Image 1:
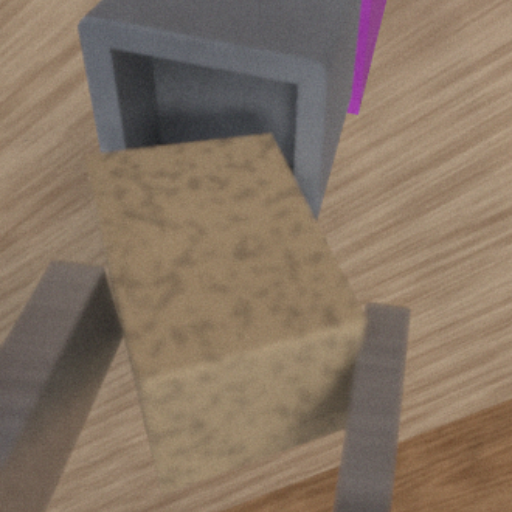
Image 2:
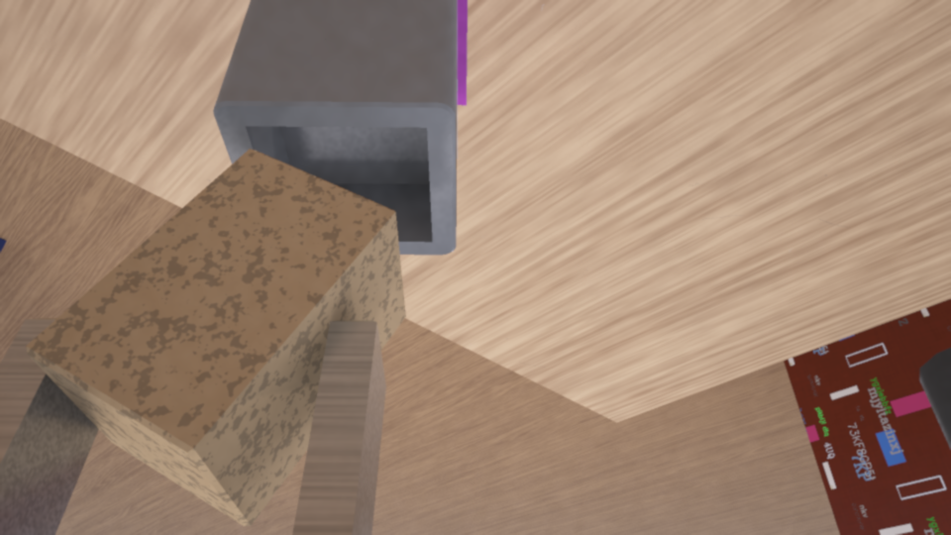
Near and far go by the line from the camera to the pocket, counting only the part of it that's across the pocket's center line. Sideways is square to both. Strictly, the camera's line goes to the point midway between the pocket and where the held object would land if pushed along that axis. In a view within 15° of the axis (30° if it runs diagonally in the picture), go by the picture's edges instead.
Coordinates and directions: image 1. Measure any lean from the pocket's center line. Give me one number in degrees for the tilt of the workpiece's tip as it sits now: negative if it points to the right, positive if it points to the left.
+27°
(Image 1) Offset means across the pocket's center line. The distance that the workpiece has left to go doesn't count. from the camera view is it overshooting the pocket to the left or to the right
to the right
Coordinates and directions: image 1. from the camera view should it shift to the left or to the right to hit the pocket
to the left
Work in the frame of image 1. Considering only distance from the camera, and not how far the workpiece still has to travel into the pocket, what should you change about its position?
Move it closer to the camera
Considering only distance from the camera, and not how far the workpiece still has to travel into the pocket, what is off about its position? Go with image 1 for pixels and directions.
It is too far from the camera
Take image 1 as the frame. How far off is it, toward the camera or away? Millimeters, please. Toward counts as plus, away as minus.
-2.4 mm
